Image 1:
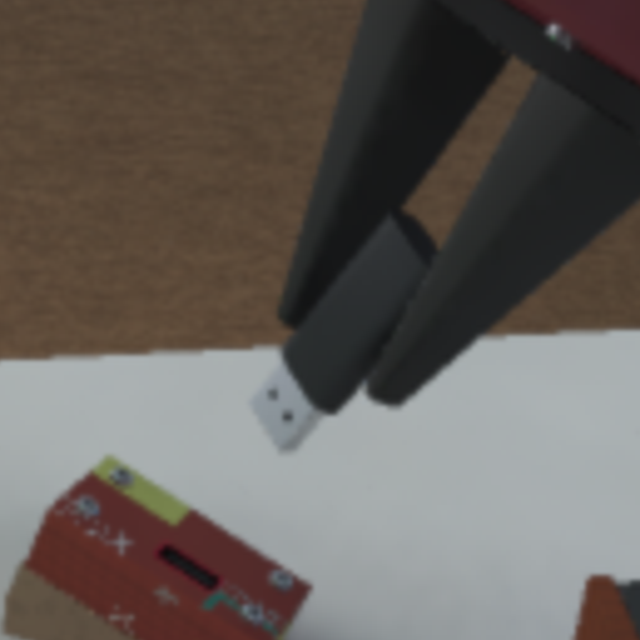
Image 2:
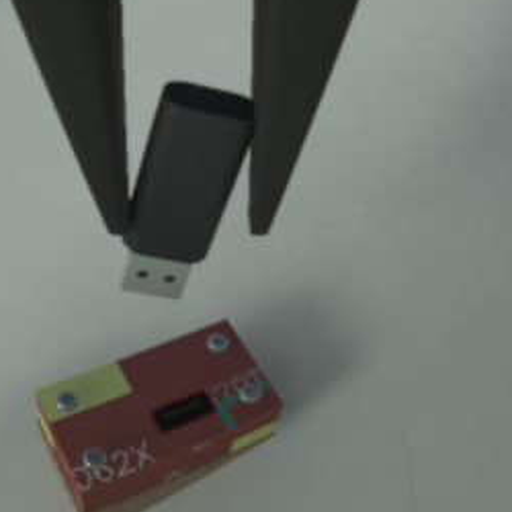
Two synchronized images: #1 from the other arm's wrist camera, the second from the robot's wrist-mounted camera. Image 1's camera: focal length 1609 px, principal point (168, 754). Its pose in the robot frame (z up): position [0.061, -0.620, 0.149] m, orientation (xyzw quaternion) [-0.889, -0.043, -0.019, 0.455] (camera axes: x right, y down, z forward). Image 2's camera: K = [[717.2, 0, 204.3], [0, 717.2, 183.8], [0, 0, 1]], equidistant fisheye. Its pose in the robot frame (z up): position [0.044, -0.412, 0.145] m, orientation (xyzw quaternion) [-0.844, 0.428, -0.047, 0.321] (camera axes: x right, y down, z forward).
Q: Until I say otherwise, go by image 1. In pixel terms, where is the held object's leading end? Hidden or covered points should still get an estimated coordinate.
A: (271, 427)
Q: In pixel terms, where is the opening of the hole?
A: (188, 567)
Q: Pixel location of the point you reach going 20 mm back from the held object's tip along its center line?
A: (335, 350)
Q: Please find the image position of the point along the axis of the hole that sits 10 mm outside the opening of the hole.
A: (209, 526)
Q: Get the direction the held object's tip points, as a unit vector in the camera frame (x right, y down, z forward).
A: [-0.53, 0.54, 0.65]
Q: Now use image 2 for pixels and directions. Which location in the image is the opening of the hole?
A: (183, 411)
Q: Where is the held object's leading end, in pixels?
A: (149, 287)
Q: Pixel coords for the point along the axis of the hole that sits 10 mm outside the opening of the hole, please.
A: (187, 388)
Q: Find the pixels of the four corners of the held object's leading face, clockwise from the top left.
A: (120, 273), (179, 284), (179, 301), (119, 290)
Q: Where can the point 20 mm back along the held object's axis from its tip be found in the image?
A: (174, 213)
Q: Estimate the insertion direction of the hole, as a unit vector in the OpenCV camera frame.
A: [-0.10, 0.71, 0.69]
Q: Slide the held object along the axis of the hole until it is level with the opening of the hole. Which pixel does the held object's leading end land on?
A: (145, 353)
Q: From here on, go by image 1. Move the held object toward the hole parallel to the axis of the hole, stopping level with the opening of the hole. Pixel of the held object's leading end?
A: (218, 528)
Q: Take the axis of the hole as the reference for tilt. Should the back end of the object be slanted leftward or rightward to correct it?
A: It should be slanted leftward.
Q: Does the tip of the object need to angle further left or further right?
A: Further right
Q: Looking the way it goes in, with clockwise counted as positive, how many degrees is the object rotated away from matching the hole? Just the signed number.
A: +28
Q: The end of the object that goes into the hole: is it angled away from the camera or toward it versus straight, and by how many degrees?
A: Away from the camera, 2°
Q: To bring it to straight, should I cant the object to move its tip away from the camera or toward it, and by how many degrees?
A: Tip toward the camera, 2°
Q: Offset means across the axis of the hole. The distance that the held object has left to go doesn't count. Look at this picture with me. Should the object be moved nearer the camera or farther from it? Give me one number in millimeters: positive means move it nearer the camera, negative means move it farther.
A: +17 mm
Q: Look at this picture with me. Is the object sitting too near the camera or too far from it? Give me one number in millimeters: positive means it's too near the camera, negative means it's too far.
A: -17 mm
